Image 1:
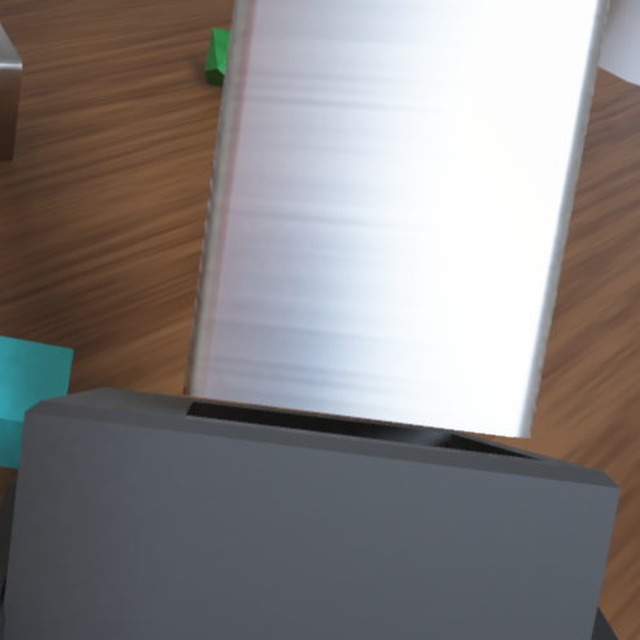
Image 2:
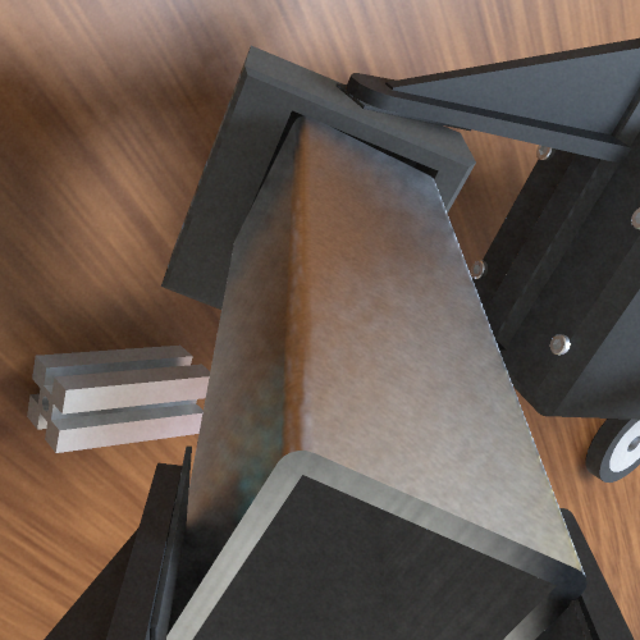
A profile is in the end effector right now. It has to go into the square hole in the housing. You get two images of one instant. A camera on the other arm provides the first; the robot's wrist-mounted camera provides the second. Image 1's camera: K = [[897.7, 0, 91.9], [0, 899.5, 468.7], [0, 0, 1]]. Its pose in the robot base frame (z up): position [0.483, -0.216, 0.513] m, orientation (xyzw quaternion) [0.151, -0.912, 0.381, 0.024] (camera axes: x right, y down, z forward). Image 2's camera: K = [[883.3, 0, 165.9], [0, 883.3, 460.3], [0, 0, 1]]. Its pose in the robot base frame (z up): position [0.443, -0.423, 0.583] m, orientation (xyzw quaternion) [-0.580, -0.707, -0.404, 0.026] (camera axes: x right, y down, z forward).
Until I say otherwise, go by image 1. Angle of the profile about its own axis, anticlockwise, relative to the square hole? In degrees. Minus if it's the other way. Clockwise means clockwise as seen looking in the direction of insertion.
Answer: -4

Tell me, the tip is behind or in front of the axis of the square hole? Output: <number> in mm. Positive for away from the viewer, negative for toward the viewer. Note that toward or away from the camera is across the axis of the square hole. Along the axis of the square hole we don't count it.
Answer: -0.1

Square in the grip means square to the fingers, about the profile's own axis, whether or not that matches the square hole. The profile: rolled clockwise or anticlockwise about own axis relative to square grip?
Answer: clockwise

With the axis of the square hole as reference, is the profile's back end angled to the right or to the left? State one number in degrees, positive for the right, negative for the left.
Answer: 0

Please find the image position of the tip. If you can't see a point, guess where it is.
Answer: x=339, y=409

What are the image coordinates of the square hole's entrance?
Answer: x=336, y=425

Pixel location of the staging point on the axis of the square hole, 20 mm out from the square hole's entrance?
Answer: x=367, y=227

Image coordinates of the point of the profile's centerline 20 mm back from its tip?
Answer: x=370, y=209

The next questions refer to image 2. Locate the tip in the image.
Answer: x=331, y=216

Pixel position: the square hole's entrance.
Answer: x=330, y=214

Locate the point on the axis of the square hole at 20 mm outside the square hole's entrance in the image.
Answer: x=333, y=251

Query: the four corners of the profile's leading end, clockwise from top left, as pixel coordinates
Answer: x=299, y=111, x=440, y=181, x=359, y=310, x=229, y=250

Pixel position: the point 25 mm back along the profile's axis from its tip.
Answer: x=334, y=265

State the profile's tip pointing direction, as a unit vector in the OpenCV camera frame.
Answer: [0.13, -0.57, 0.81]

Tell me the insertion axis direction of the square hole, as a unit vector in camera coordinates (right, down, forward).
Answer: [0.13, -0.57, 0.81]

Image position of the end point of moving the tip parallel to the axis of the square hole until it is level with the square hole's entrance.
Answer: x=331, y=214

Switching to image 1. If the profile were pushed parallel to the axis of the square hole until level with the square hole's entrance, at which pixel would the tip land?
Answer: x=337, y=425
